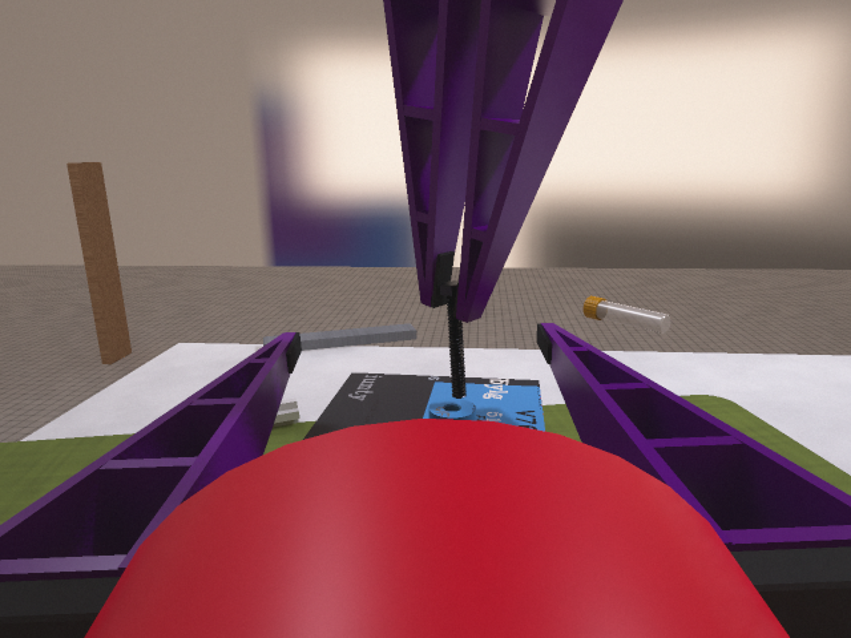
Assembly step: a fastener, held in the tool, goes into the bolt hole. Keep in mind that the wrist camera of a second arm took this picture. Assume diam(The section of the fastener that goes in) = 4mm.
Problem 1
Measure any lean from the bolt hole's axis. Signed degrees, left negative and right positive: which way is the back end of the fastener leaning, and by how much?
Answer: -3°
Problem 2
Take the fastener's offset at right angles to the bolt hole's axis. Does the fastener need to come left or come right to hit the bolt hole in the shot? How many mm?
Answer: Left, 2 mm
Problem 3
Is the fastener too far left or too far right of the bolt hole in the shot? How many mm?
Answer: Right, 2 mm
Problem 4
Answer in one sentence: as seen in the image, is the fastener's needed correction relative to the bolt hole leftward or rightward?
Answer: Its needed correction is leftward.
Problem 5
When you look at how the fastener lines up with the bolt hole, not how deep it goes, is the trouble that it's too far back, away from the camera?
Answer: Yes
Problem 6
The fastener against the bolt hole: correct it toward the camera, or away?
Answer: toward the camera
